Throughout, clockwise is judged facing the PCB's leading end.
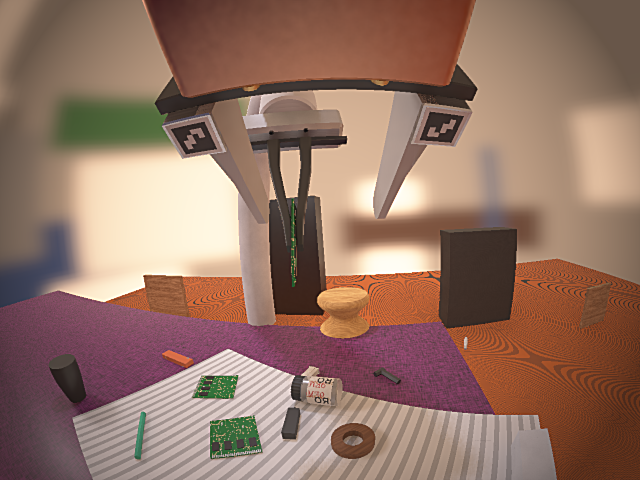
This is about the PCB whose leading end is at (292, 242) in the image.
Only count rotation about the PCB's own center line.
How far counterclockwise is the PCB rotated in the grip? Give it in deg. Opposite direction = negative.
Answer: -4.1

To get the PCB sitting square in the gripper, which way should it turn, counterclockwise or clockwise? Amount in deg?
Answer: counterclockwise, 4.1 degrees
